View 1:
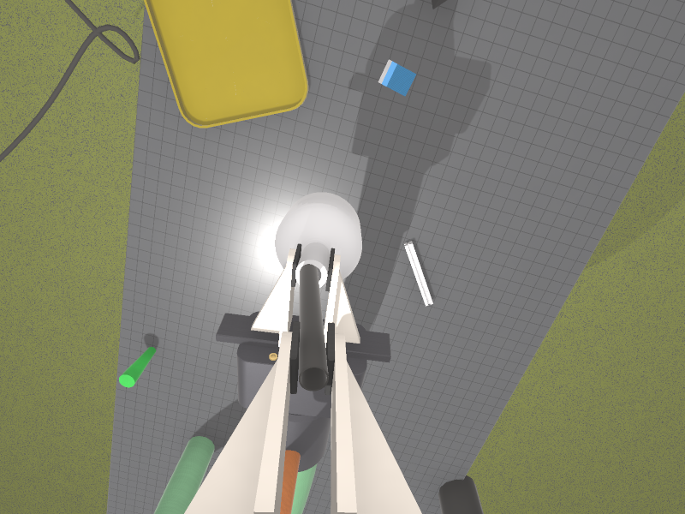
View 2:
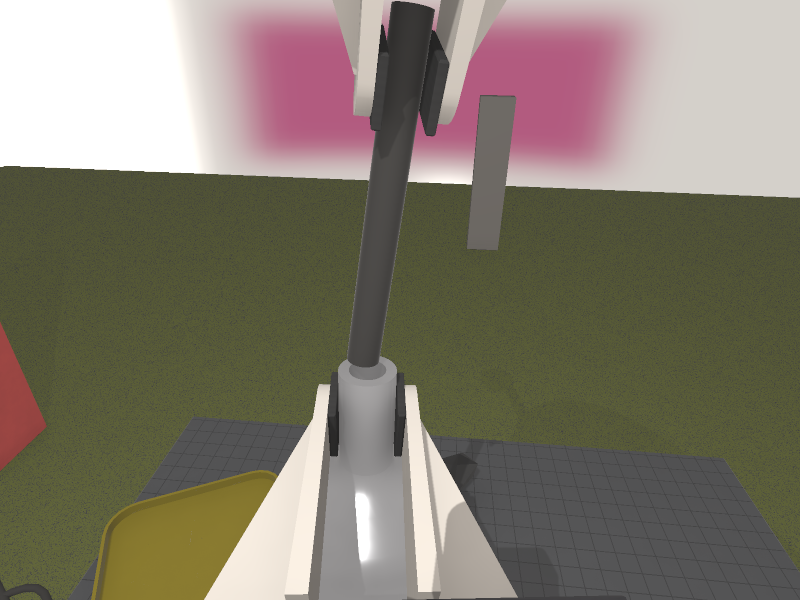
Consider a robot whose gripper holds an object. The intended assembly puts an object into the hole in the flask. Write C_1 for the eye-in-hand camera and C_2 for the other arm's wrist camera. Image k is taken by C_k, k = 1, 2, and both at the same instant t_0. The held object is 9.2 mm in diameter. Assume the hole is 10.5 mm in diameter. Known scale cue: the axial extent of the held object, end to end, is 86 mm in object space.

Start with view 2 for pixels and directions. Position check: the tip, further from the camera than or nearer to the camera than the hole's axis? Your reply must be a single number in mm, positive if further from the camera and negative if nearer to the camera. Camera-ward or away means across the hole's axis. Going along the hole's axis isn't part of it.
2.1
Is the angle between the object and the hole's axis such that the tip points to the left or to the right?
Left
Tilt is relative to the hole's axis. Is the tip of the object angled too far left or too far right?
Too far left
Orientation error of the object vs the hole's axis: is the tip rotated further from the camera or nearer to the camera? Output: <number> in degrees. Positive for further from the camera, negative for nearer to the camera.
1
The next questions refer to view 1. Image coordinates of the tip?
(308, 272)
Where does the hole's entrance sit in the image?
(311, 275)
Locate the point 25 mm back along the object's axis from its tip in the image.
(309, 293)
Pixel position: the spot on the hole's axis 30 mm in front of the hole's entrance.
(305, 299)
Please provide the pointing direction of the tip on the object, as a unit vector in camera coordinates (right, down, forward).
[-0.10, -0.34, 0.94]
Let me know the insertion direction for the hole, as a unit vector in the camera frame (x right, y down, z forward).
[0.02, -0.32, 0.95]
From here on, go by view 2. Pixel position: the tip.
(363, 358)
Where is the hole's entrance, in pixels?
(367, 369)
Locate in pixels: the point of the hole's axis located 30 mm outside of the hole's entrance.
(368, 268)
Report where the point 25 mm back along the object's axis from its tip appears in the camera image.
(374, 276)
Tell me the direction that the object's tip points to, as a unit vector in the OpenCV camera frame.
[-0.15, 0.90, 0.41]
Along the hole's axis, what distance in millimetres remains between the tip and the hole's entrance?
2.3 mm
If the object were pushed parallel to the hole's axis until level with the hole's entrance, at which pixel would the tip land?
(363, 365)
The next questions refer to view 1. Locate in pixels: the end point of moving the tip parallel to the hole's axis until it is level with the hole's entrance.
(309, 270)
